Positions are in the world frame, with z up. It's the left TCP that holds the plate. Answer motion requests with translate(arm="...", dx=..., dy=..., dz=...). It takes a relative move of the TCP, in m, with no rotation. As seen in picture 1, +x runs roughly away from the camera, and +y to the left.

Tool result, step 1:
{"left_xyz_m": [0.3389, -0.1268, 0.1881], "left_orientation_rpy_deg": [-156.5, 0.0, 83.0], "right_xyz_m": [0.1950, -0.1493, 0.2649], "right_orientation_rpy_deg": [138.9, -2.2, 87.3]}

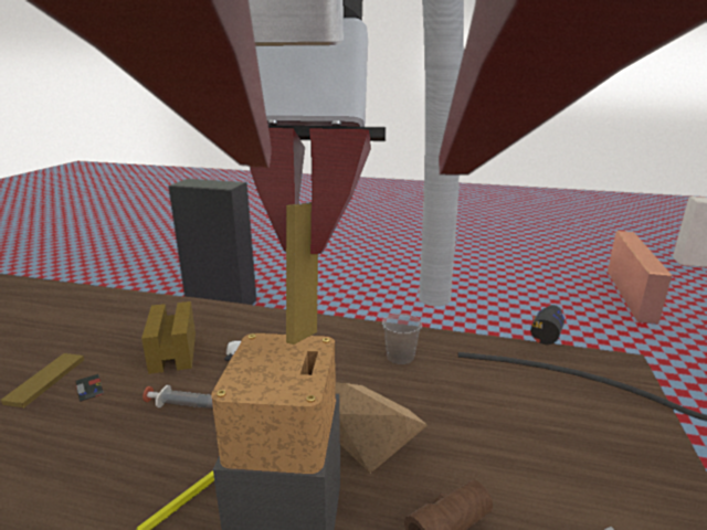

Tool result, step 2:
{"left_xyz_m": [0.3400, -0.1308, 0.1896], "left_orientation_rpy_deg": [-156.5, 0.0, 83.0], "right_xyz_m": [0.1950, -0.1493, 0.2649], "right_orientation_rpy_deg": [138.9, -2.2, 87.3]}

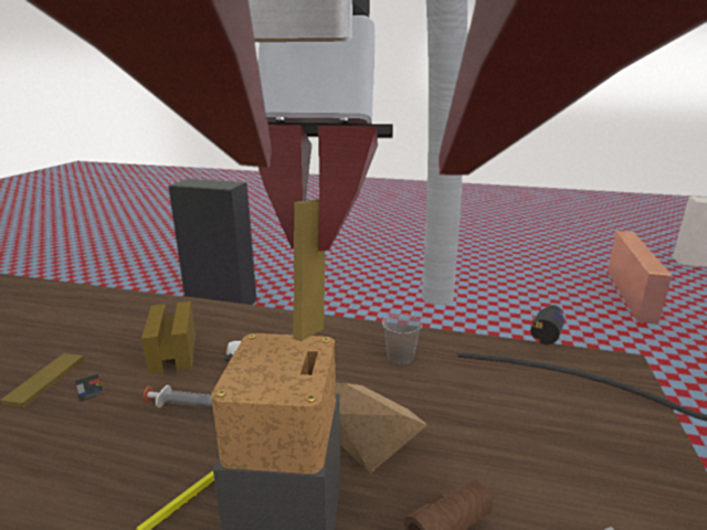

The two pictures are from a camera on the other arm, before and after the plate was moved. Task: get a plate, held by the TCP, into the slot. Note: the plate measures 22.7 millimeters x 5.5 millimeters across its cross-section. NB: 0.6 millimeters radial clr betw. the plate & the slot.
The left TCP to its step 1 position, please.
translate(arm="left", dx=-0.0011, dy=0.0040, dz=-0.0015)
